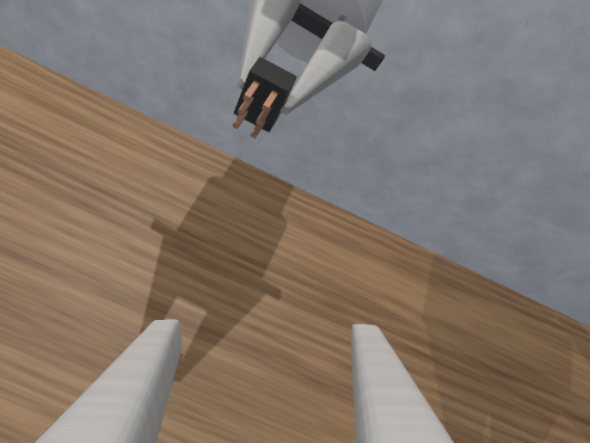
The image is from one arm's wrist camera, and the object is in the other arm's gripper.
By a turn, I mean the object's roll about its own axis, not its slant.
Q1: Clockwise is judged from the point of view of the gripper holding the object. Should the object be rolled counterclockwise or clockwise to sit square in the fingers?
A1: counterclockwise
